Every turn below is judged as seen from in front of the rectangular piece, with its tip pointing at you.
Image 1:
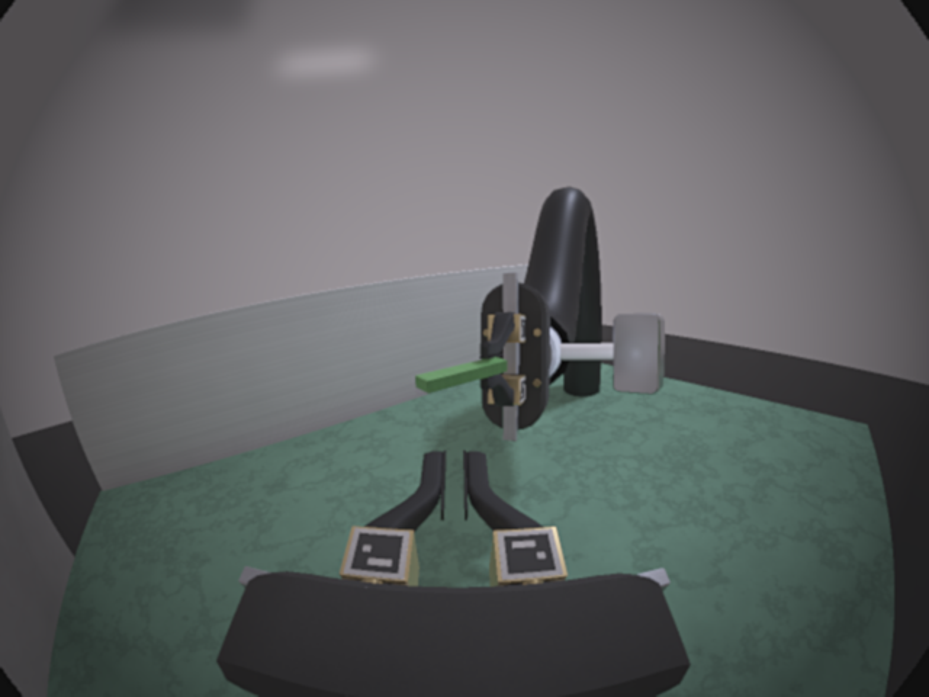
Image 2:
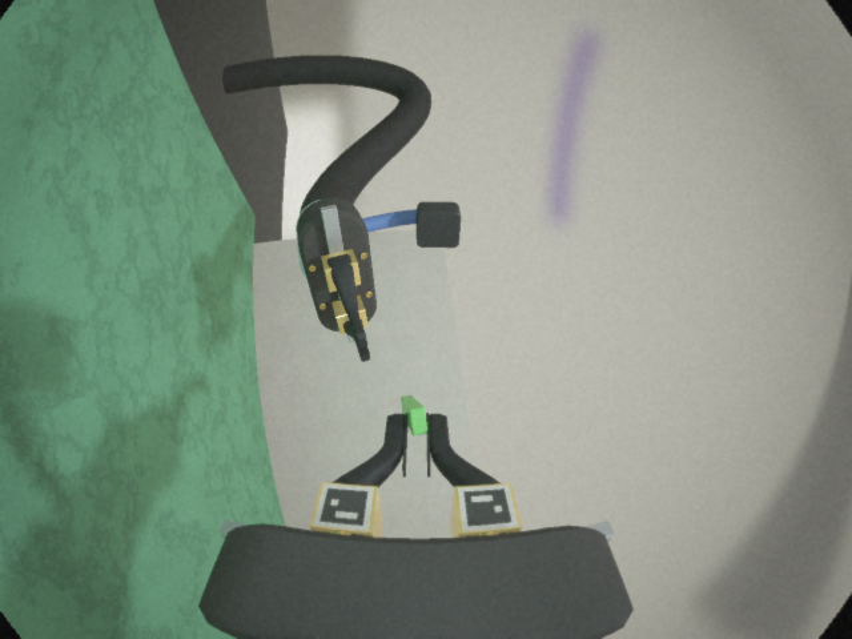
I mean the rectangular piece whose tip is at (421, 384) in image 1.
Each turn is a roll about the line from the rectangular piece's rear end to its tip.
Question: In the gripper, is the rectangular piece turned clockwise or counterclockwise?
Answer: clockwise
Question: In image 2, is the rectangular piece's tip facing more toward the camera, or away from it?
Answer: away
